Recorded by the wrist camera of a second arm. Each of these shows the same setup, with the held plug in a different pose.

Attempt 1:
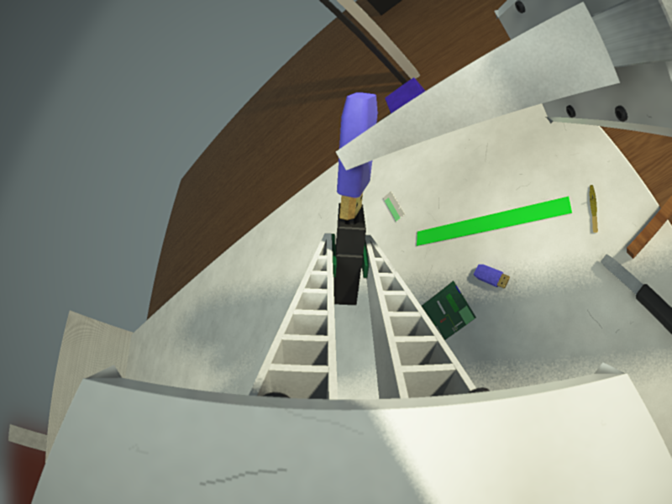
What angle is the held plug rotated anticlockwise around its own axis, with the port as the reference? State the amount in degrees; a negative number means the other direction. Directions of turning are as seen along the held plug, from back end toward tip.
-17
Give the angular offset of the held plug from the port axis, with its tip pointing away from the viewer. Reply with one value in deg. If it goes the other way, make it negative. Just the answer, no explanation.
0
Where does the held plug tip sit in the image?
(351, 211)
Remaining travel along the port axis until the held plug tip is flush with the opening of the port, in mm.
1.4 mm

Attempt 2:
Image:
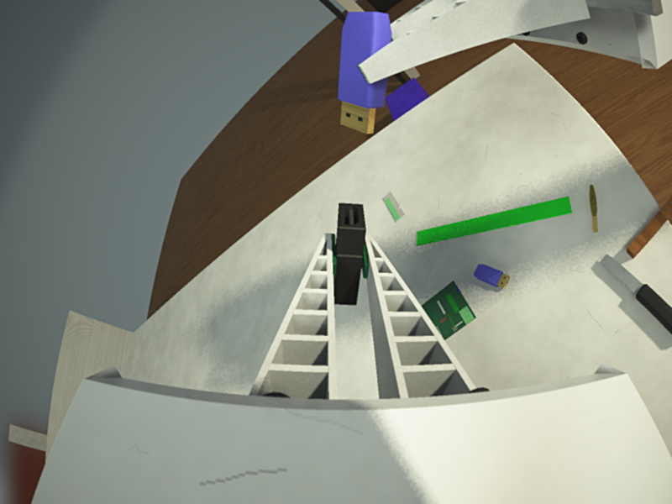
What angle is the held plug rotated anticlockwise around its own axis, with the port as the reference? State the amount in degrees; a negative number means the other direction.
38
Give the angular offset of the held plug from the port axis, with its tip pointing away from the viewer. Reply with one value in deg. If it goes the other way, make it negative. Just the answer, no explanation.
2
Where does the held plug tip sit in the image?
(358, 128)
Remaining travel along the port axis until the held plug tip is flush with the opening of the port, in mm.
28.2 mm
